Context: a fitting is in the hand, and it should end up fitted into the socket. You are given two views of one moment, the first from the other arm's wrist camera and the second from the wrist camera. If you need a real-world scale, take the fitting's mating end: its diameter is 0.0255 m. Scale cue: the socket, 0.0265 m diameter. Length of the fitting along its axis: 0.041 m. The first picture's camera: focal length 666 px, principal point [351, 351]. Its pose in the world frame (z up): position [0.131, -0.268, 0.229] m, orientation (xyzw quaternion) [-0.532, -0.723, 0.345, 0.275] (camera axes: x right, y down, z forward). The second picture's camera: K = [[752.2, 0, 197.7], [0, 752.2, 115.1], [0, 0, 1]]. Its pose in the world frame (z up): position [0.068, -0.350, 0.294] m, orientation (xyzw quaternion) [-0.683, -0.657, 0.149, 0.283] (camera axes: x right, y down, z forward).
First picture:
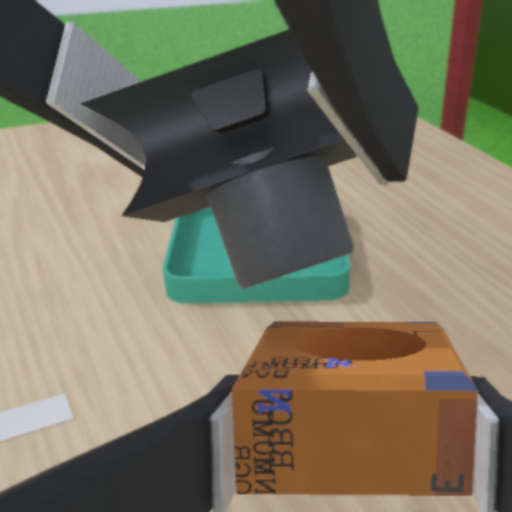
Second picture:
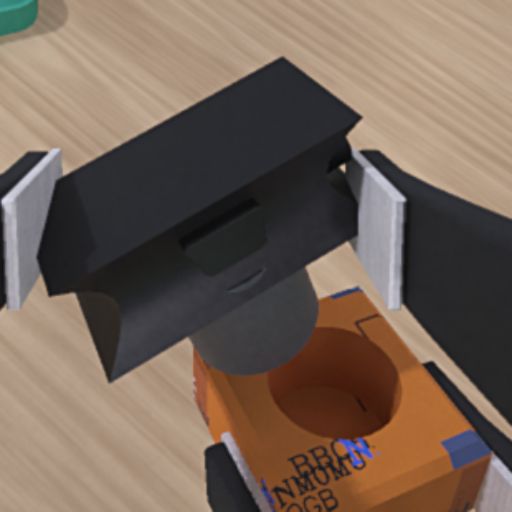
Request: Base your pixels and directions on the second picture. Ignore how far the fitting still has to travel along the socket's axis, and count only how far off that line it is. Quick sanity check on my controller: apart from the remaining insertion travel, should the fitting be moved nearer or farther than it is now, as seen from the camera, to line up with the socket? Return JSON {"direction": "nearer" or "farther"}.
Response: {"direction": "nearer"}
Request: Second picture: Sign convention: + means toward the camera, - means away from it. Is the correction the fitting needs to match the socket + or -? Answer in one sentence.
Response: The correction is +.
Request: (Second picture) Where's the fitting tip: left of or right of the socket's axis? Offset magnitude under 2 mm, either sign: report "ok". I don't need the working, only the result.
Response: left
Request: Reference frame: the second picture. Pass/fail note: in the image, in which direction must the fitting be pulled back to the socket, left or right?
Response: Right
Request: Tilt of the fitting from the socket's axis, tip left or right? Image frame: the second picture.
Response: right
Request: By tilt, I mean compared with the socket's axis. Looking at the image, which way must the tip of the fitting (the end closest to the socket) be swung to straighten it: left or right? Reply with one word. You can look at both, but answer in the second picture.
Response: left
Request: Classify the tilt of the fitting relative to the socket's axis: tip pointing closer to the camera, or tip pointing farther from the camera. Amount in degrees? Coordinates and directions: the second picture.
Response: 5° farther
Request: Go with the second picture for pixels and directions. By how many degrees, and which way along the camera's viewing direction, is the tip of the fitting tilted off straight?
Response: 5° away from the camera
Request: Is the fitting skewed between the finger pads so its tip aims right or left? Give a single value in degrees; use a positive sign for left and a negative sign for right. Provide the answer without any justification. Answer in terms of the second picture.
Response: -20
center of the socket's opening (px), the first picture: [360, 342]
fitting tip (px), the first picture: [298, 270]
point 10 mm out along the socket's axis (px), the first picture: [360, 293]
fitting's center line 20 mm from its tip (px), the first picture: [266, 177]
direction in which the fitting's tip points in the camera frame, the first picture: [0.31, 0.94, 0.13]
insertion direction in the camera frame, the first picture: [0.00, 0.96, 0.26]
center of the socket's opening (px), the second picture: [333, 379]
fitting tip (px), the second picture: [255, 320]
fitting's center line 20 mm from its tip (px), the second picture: [222, 250]
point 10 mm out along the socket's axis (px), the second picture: [338, 345]
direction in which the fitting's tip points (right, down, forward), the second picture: [0.34, 0.77, 0.53]
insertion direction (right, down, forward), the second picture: [0.01, 0.83, 0.55]
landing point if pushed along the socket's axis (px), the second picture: [253, 364]
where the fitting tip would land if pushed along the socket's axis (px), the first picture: [299, 331]
